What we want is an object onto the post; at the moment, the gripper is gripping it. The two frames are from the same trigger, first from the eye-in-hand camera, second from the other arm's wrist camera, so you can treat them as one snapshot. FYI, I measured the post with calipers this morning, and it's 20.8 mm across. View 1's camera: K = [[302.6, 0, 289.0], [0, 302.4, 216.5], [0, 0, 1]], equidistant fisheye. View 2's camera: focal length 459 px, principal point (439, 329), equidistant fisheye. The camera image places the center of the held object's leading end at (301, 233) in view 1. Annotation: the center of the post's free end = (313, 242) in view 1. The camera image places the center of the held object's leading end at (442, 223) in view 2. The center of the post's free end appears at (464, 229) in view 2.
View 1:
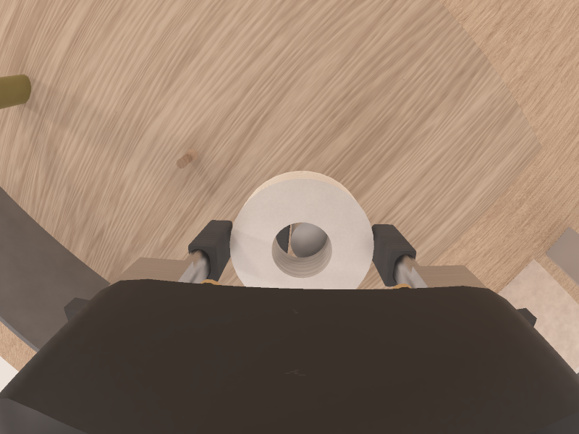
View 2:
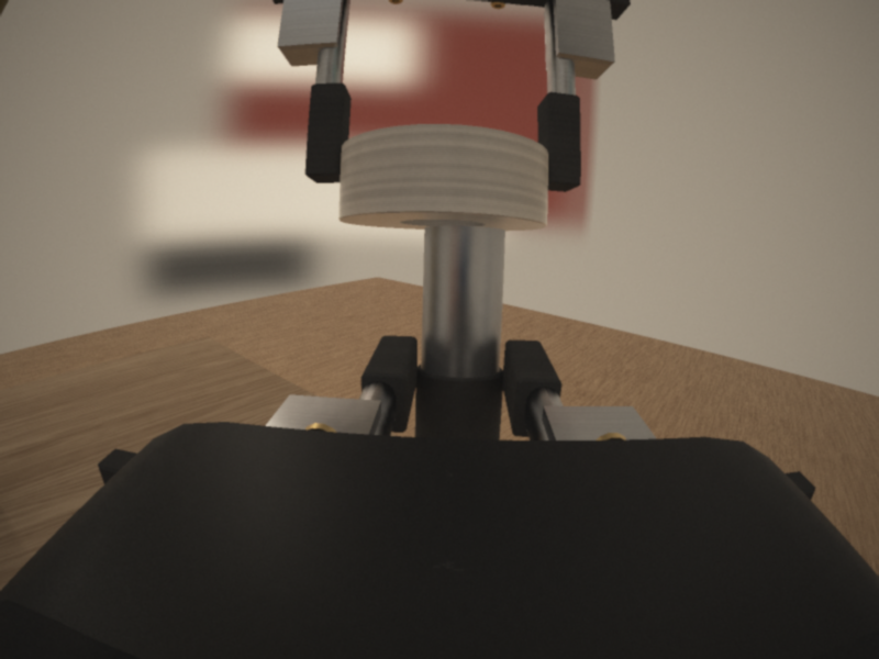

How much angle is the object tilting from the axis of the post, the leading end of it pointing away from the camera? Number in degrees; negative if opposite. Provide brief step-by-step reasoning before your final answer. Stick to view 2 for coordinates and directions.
Leading end at (442, 223)
10 mm back along its center line: (443, 186)
If it were straight, that would be at (443, 186)
The difference has a component of 0.0 px away from the camera
At about 0.6 px/mm, that's 0.0 / 0.6 = 0.0 mm
Its tail end leans asin(0.0 / 10) = 0° that way
Answer: 0
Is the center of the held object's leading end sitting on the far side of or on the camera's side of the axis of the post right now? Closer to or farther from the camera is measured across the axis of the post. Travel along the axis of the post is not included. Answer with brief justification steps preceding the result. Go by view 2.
View 2: leading end at (442, 223), post at (464, 229)
View 1: leading end at (301, 233), post at (313, 242)
Let g be the gap along the axis, d the offset away from view 2's camera, and s the offset to the right in view 2
s ≈ -5.8 mm
In view 2 it looks 1.3 mm out along the axis: 1.0 g - 0.07 d = 1.3
In view 1 it looks -4.3 mm out along the axis: 0.37 g - 0.91 d + 0.2 s = -4.3
Solving: g = 1.6 mm, d = 4.1 mm
Answer: far side
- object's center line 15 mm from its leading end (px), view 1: (301, 246)
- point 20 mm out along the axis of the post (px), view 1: (316, 261)
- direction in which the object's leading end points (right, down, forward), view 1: [0.03, -0.29, 0.96]
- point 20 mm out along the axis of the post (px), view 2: (466, 153)
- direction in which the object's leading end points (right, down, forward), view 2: [-0.03, 0.99, 0.15]
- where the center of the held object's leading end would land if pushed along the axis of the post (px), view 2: (442, 229)
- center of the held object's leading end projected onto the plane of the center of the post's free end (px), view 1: (301, 232)
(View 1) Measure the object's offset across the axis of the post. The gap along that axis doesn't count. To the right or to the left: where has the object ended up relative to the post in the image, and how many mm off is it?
To the left, 5.1 mm
